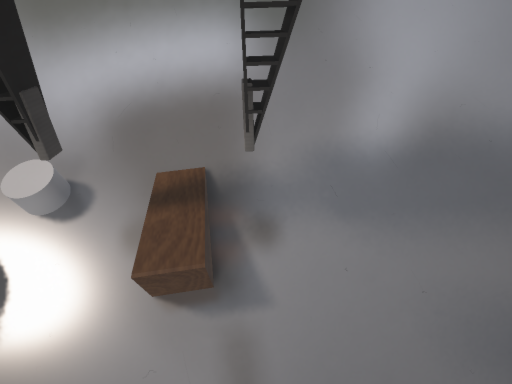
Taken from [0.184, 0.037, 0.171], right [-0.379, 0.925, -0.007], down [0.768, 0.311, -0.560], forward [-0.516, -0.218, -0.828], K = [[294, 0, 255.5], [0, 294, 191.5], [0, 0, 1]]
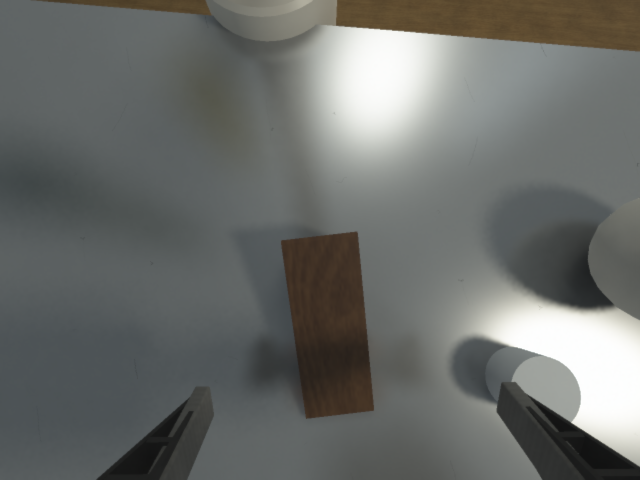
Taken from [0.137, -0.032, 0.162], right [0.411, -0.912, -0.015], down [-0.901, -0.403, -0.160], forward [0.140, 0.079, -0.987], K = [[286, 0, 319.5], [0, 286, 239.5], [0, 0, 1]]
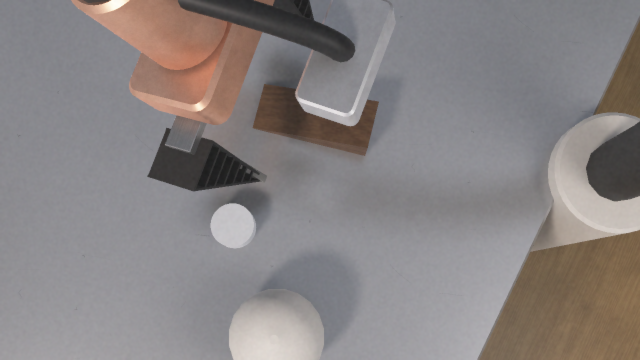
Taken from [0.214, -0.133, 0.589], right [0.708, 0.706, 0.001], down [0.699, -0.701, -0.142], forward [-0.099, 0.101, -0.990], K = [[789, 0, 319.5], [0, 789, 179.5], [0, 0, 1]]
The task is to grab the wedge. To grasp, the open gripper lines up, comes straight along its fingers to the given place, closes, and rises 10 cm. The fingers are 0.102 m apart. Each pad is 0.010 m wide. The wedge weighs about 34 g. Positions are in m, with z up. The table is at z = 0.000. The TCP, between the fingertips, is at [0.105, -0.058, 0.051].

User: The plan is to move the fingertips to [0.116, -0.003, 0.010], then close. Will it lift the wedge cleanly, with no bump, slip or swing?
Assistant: No.

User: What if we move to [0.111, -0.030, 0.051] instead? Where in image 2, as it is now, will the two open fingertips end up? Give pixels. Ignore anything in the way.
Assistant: [154, 351] and [431, 347]

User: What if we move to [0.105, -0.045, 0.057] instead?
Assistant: [172, 391] and [472, 386]

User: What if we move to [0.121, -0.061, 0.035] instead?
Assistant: [250, 351] and [493, 347]

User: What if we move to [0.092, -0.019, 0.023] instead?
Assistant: [147, 368] and [369, 365]
